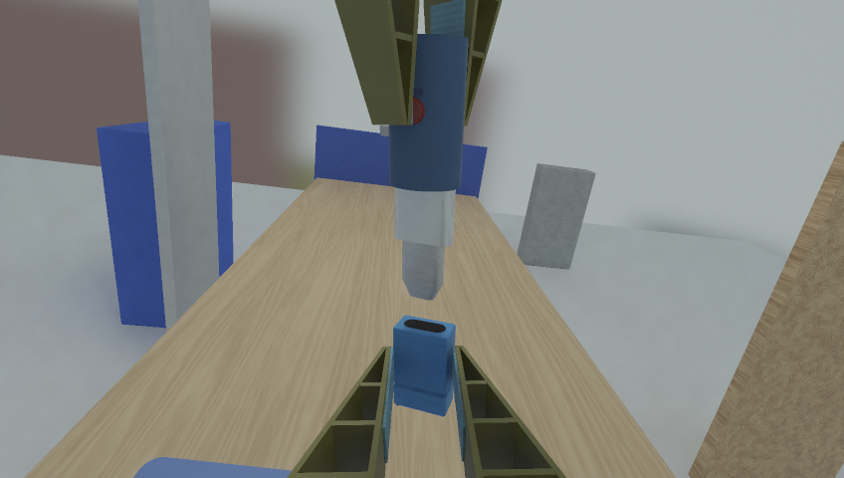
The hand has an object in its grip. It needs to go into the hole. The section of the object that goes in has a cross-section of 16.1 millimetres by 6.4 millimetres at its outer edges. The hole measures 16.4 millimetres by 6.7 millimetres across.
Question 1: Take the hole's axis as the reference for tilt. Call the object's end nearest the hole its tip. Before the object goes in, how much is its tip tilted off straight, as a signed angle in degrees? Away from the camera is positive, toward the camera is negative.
+2.4°
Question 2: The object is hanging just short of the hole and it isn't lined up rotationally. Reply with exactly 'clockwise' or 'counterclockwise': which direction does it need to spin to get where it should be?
counterclockwise
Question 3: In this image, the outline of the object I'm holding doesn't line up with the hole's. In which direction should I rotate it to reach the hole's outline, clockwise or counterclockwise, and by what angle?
Counterclockwise, 4.5°.
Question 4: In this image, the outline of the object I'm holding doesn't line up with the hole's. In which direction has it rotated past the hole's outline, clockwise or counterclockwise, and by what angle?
Clockwise, 4.5°.
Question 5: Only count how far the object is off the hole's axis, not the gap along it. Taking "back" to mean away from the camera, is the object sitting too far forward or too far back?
too far back
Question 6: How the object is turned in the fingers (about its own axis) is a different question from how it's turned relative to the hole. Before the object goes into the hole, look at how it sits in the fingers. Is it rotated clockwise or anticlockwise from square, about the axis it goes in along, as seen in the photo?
It's rotated anticlockwise from square.
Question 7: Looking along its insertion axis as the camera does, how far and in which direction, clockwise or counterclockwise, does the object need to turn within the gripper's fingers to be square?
It needs to turn 17.5° clockwise in the fingers.
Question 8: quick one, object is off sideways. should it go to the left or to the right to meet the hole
to the right
